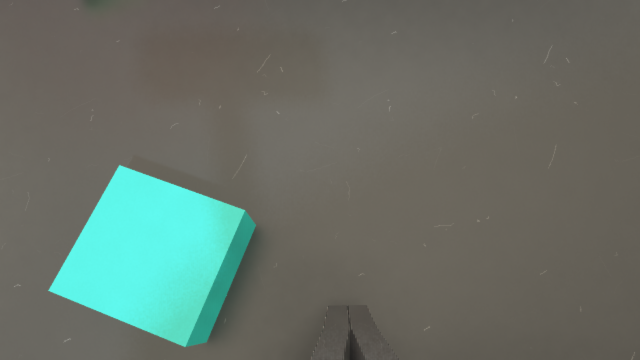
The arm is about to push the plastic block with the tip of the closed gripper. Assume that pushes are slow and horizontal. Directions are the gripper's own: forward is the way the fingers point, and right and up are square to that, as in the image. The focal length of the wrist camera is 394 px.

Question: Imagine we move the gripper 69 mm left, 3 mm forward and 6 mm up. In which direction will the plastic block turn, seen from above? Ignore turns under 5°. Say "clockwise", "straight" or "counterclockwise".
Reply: clockwise

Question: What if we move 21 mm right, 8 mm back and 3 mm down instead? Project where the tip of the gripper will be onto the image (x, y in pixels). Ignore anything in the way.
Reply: (400, 341)
